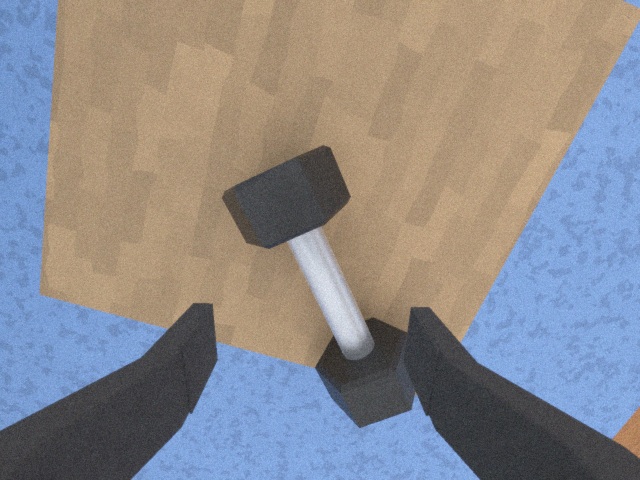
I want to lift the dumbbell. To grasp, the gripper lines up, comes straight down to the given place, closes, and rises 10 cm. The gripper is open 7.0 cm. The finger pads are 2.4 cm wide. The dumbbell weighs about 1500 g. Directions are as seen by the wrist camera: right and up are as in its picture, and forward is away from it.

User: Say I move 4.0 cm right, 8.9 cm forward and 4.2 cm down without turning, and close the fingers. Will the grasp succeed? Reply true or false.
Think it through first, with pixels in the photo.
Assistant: Open fingertips: [323, 352] and [426, 353]
Their height above the table: 4.3 cm
Way in: clear.
The fingers overlap it by 1.9 cm from their tips.
They meet a corner or a slope.
That's too steep for friction to hold.
Answer: false

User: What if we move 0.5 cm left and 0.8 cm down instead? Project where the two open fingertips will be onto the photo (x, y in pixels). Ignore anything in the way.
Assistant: [200, 355] and [391, 358]

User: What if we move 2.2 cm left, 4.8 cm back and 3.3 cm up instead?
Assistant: [14, 241] and [371, 249]

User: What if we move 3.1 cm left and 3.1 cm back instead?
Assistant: [49, 372] and [325, 375]

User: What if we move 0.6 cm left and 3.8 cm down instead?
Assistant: [199, 436] and [391, 437]

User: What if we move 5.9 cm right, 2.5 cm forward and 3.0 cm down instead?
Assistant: [367, 380] and [520, 382]

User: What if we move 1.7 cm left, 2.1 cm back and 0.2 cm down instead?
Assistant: [131, 360] and [370, 363]

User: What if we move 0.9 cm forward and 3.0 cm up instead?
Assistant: [224, 250] and [399, 254]
